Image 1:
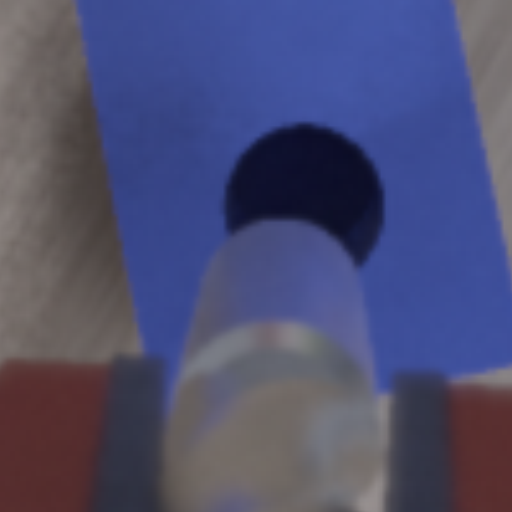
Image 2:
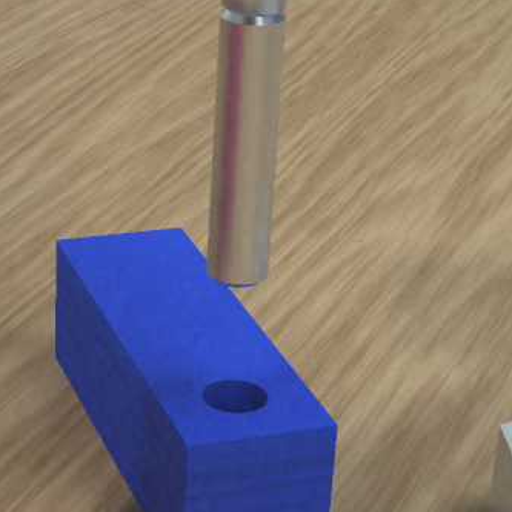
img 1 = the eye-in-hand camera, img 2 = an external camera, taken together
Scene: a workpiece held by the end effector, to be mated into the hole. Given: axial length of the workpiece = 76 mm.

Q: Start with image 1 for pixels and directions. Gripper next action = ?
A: Move the workpiece 1.1 mm right and 2.4 mm up in the image. Then slide it straight in.
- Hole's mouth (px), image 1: (304, 206)
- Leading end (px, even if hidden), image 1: (281, 301)
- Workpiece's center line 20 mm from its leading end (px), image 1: (277, 371)
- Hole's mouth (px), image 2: (234, 396)
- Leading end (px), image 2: (237, 276)
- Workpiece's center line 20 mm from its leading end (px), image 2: (246, 125)
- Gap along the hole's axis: 18.5 mm
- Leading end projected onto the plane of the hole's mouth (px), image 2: (229, 405)
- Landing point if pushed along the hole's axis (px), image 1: (283, 253)
